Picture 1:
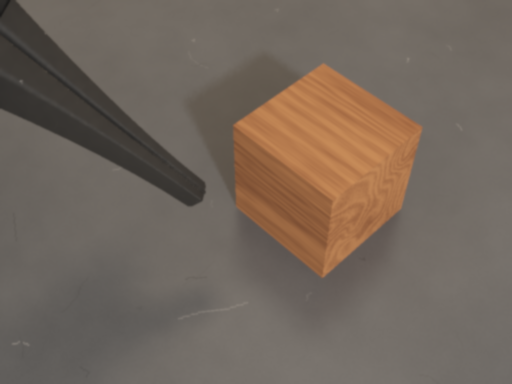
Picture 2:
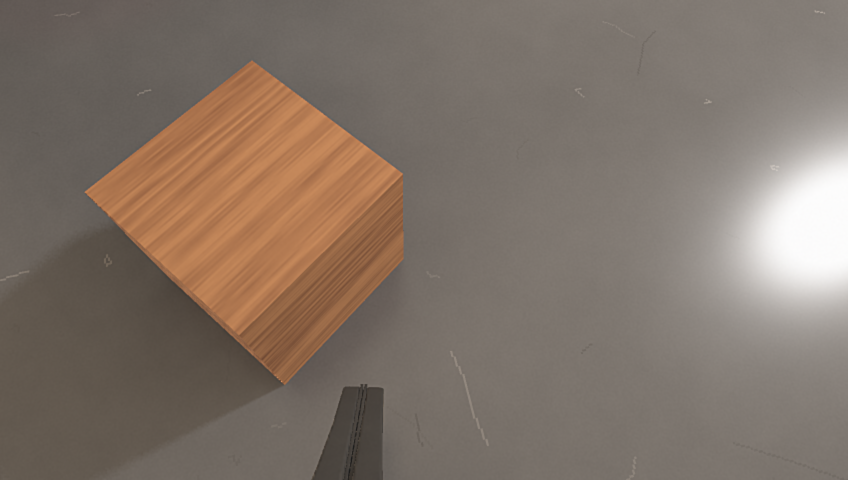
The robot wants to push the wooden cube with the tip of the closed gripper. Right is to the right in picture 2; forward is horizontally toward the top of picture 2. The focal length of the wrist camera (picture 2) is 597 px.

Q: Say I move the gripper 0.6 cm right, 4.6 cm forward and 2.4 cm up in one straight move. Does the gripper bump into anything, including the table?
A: No.

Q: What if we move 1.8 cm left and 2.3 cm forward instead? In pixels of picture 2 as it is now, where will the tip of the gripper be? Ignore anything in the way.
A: [291, 299]

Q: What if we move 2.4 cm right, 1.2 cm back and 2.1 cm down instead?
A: [465, 463]

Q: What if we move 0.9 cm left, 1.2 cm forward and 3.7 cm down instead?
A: [342, 379]
